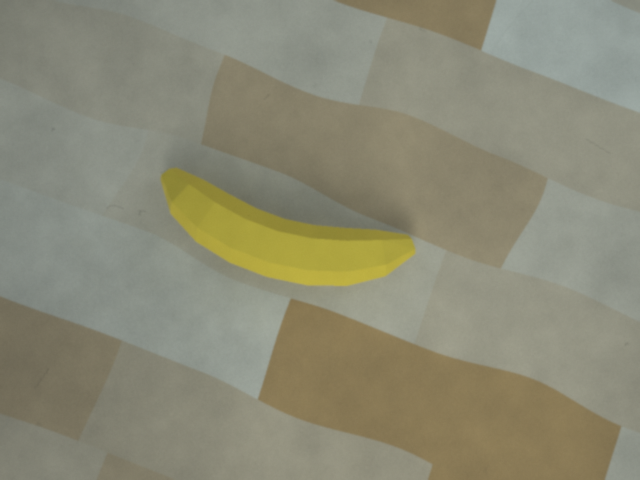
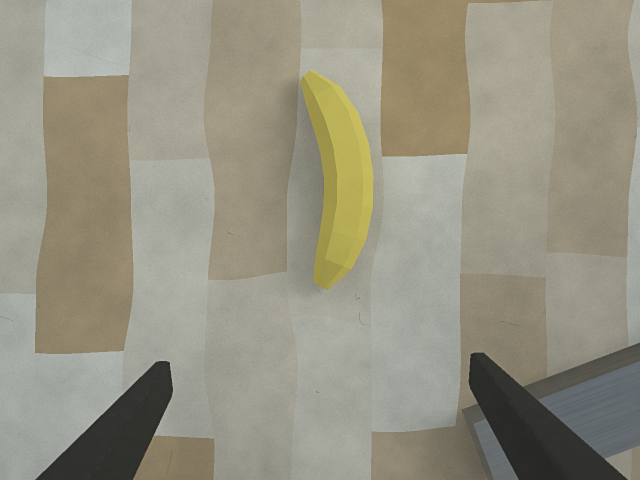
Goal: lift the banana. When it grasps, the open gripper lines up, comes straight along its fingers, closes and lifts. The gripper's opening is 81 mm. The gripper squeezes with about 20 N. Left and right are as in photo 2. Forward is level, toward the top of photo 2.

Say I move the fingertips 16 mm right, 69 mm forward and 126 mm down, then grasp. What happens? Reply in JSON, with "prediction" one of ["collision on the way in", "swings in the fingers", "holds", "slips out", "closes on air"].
{"prediction": "holds"}

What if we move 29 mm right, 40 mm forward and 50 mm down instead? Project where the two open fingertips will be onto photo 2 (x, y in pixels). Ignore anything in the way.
(289, 231) and (502, 225)

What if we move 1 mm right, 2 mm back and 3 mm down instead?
(178, 380) and (468, 372)

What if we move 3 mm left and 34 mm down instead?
(192, 346) and (426, 339)

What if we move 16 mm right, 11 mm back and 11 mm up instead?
(223, 432) and (549, 423)

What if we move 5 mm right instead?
(190, 376) and (487, 368)
